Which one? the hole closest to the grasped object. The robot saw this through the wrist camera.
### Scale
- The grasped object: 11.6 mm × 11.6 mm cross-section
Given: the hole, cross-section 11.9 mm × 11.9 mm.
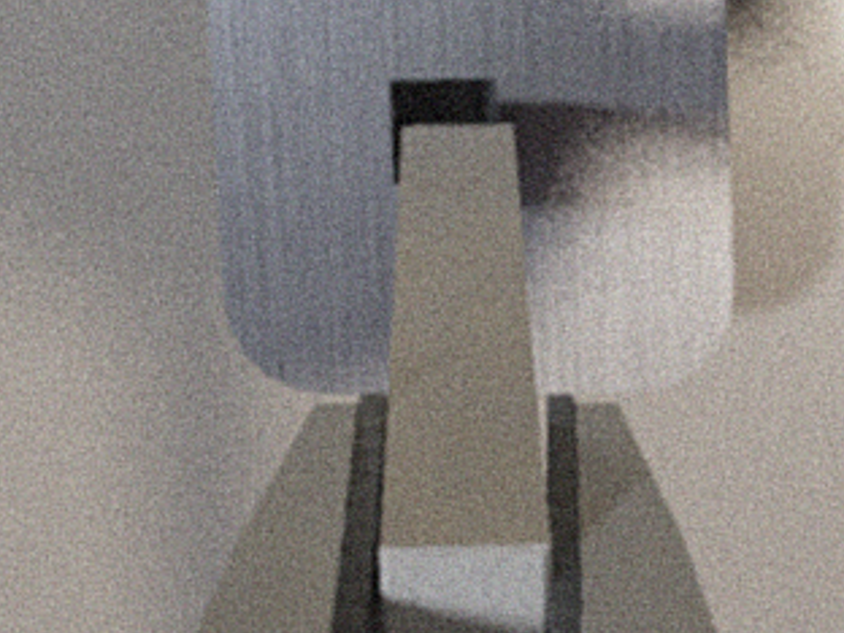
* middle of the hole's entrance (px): (444, 131)
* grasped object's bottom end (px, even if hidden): (457, 175)
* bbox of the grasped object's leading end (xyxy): [407, 127, 508, 224]
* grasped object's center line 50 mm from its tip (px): (462, 429)
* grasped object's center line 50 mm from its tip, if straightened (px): (403, 402)
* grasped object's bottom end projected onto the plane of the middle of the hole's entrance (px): (464, 148)
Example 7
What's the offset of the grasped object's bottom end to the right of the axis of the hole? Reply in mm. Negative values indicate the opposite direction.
2.6
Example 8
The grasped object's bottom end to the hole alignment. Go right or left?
left
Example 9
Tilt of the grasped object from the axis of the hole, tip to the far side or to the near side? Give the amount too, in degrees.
near side, 1°
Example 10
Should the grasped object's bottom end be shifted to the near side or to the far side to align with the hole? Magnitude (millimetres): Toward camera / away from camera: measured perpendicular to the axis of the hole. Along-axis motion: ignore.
near side, 1.4 mm
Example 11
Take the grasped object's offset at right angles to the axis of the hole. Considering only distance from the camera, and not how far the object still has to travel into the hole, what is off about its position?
It is too far from the camera
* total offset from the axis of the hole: 2.9 mm
